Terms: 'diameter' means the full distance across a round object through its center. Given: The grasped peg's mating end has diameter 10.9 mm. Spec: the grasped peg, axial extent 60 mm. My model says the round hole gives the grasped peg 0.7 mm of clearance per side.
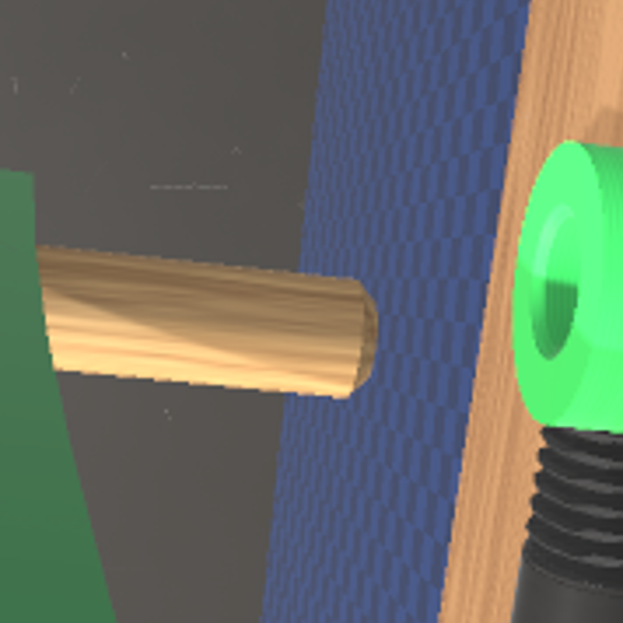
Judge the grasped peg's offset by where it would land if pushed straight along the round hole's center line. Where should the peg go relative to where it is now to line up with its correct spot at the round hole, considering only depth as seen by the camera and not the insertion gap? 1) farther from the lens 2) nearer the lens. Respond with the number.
2

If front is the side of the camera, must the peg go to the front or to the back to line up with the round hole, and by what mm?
To the front, 5.1 mm.

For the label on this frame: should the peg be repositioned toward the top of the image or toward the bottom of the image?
Top

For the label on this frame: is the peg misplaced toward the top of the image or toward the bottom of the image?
Bottom
